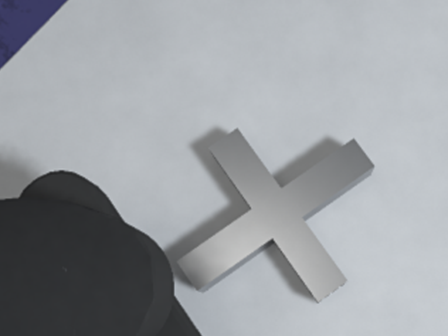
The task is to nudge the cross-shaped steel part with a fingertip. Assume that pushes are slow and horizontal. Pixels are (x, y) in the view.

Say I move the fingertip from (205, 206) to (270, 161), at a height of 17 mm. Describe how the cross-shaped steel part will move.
It slides, and turns clockwise by about 25° (seen from above).
